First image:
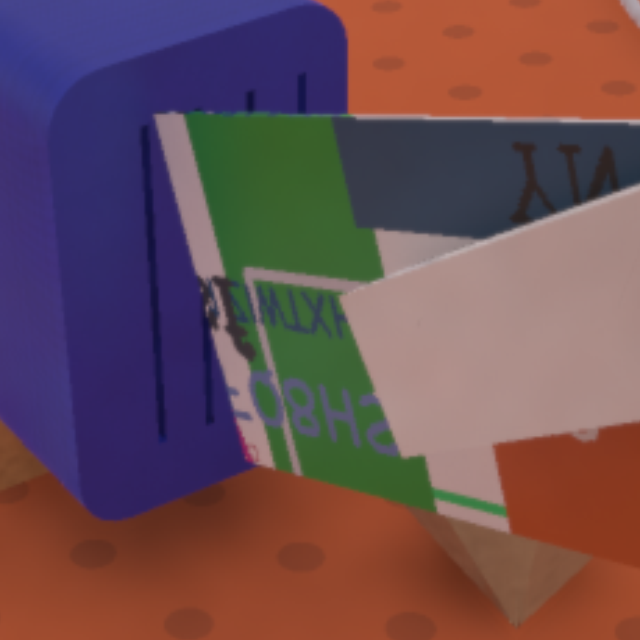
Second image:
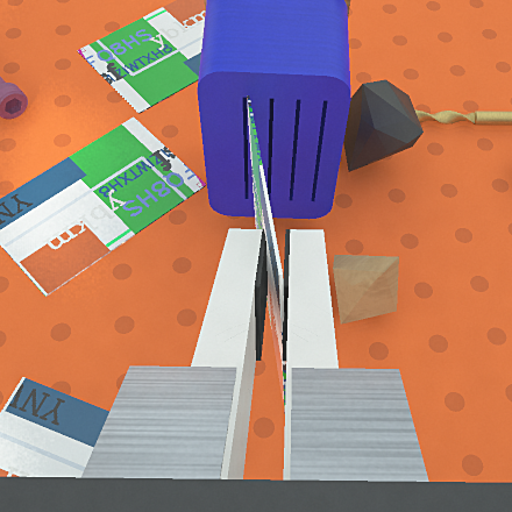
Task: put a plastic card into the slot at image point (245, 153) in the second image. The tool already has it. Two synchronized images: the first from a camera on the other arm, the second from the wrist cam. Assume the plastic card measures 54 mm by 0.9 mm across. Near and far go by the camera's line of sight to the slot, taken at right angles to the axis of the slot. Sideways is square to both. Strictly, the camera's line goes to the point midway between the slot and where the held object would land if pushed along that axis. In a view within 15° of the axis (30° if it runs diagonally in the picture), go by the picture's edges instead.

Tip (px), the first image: (203, 292)
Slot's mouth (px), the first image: (154, 293)
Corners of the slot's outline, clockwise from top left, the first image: (140, 133), (149, 130), (166, 436), (158, 439)
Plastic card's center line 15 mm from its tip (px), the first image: (269, 303)
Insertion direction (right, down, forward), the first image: [-0.45, -0.51, 0.73]
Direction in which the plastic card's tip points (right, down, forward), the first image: [-0.51, -0.20, 0.83]
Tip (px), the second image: (252, 167)
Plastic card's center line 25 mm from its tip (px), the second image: (260, 210)
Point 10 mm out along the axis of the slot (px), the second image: (244, 175)
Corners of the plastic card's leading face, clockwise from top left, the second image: (246, 99), (249, 99), (257, 225), (255, 225)
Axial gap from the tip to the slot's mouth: 9.3 mm
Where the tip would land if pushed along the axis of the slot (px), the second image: (253, 146)
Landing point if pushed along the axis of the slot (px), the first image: (169, 266)

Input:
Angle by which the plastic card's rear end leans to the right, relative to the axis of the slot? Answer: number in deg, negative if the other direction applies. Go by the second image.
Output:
7

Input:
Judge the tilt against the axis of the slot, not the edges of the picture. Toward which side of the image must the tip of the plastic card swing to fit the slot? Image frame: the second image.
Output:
Right

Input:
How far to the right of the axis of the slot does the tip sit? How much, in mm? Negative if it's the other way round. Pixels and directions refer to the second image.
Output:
2.7

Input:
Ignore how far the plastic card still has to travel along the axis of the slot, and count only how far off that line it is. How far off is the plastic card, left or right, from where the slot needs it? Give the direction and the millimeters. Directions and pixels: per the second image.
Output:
2.7 mm right

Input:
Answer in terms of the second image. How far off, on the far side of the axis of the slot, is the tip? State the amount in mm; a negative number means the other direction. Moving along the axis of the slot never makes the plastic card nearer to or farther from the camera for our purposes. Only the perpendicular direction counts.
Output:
-3.8

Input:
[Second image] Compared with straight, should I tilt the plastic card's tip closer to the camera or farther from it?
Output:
Closer to the camera.

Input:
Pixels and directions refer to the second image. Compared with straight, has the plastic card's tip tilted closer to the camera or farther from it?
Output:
Farther from the camera.

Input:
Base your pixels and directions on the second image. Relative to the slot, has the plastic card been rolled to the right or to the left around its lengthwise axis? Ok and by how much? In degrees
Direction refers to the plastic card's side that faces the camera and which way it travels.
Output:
3° left

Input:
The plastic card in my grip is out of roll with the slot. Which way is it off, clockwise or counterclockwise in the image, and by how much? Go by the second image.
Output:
Counterclockwise, by 3°.

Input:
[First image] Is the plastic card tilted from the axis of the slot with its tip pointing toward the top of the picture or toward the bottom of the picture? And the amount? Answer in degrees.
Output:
17° down
